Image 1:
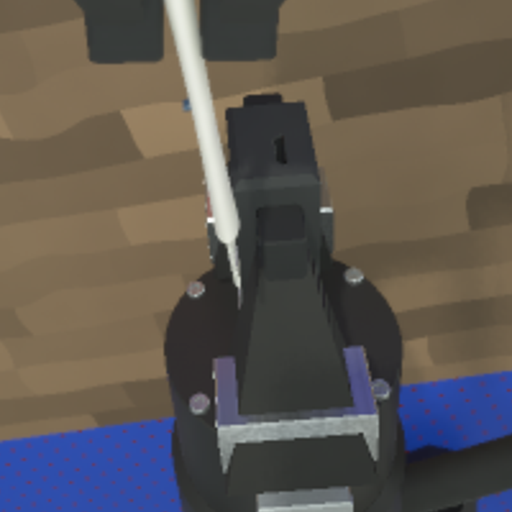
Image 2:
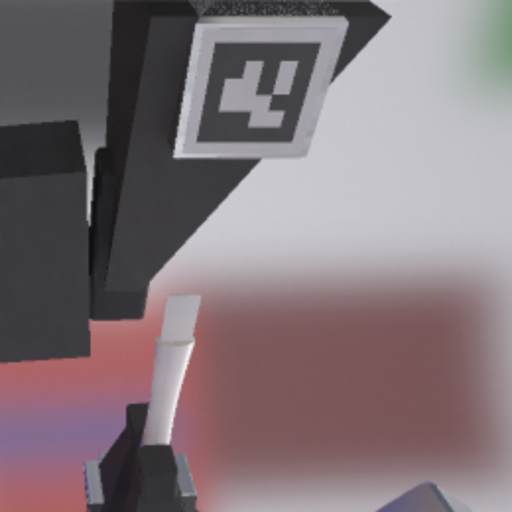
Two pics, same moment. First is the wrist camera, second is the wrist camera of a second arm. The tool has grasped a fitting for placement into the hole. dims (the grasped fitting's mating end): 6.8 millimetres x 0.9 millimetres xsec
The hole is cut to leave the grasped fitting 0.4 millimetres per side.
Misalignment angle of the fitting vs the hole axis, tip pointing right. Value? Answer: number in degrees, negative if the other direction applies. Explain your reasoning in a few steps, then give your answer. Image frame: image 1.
Tip at (237, 272)
50 mm back along its center line: (189, 48)
If it were straight, that would be at (216, 55)
The difference has a component of 26.8 px left
At about 7.19 px/mm, that's 26.8 / 7.19 = 3.7 mm
Its back end leans asin(3.7 / 50) = 4° that way, so its tip points right
Answer: 4
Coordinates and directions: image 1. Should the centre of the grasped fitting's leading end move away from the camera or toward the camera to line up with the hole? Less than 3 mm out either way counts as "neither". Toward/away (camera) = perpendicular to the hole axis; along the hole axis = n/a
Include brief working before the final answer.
Image 1: tip at (237, 272), hole at (279, 149)
Image 2: tip at (184, 294), hole at (41, 340)
Let g be the gap along the axis, d the offset away from image 1's camera, and s the offset to the right in image 1
s ≈ -9.4 mm
In image 1 it looks -21.4 mm out along the axis: 0.69 g + 0.72 d + 0.03 s = -21.4
In image 2 it looks 29.3 mm across the axis (right is positive): -1.0 d + 0.02 s = 29.3
Solving: g = 0.2 mm, d = -29.5 mm
Answer: Away
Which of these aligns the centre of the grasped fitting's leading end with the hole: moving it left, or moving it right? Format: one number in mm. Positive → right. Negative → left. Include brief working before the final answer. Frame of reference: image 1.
Tip at (237, 272), hole at (279, 149)
Gap along the axis ≈ 0.3 mm
Pushed straight in, it lands at (237, 273)
Its miss has a component of 50.1 px left
Scale that way ≈ 5.31 px/mm
Offset = 50.1 / 5.31 = 9.4 mm
Answer: 9.4
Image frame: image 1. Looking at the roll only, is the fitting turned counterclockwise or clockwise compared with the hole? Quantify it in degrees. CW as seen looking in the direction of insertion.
Clockwise, 1 degree
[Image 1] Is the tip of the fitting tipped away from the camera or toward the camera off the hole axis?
Toward
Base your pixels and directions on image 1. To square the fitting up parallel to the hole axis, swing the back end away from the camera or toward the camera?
Toward
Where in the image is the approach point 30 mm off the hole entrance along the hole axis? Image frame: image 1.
(275, 33)
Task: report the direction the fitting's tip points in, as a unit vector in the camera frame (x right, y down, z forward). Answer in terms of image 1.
[0.16, 0.78, 0.61]
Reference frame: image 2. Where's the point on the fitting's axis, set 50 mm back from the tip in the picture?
(156, 438)
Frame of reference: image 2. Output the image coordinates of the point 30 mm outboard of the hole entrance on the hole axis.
(49, 440)
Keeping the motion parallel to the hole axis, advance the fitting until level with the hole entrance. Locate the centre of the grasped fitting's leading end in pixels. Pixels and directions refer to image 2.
(184, 293)
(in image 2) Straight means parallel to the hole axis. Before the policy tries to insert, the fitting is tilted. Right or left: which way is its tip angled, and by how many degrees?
Right, 3 degrees
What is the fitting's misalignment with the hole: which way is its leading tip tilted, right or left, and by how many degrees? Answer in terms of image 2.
Right, 3 degrees
